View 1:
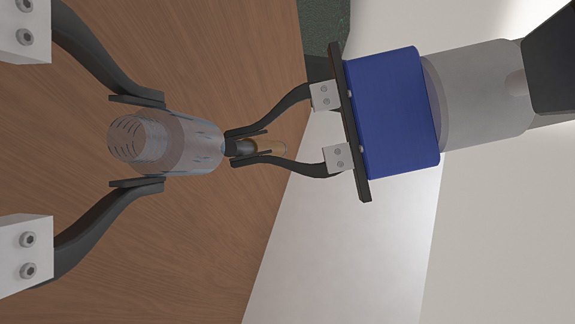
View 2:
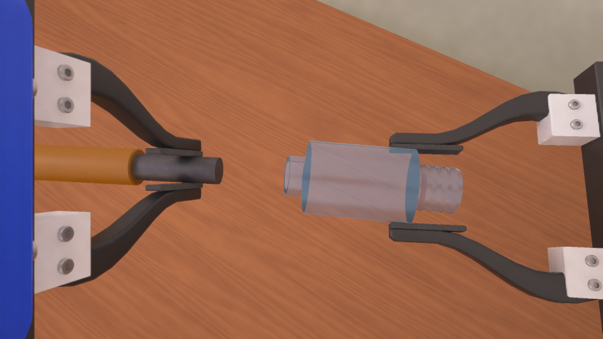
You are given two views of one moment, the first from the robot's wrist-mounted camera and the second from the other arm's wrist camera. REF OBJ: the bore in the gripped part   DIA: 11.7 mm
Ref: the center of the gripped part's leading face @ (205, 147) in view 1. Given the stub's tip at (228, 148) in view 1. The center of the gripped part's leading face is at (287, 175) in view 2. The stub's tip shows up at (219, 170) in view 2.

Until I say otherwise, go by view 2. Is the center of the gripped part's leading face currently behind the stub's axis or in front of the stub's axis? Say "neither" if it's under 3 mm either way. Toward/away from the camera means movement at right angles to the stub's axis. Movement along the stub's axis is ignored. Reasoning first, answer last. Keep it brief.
View 2: leading end at (287, 175), stub at (219, 170)
View 1: leading end at (205, 147), stub at (228, 148)
Let g be the gap along the axis, d the offset away from view 2's camera, and s the offset downward in view 2
s ≈ 0.4 mm
In view 2 it looks 26.7 mm out along the axis: 0.95 g + 0.31 d = 26.7
In view 1 it looks 12.1 mm out along the axis: 0.38 g + 0.9 d + 0.2 s = 12.1
Solving: g = 27.5 mm, d = 1.7 mm
=> neither

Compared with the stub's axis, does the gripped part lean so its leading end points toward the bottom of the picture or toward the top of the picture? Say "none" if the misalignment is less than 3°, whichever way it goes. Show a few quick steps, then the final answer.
Leading end at (287, 175)
50 mm back along its center line: (414, 186)
If it were straight, that would be at (415, 181)
The difference has a component of 5.5 px toward the bottom of the picture
At about 2.59 px/mm, that's 5.5 / 2.59 = 2.1 mm
Its back end leans asin(2.1 / 50) = 2° that way, so its leading end points toward the top of the picture
=> none

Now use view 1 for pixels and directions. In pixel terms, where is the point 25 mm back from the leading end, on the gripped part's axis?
(182, 144)

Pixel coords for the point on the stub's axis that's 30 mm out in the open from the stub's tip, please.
(206, 147)

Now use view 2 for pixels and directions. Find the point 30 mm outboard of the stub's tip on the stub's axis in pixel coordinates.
(292, 174)

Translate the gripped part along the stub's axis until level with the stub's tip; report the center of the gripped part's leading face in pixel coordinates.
(220, 171)

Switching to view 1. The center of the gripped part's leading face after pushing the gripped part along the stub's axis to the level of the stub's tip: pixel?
(225, 148)
